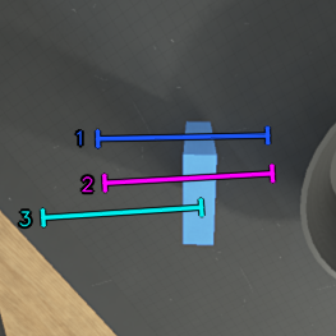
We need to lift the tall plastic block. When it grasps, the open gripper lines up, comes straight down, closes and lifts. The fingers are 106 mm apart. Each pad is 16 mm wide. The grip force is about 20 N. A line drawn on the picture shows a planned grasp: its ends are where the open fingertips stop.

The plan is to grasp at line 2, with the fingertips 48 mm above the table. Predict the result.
It's held firmly, and lifts cleanly.
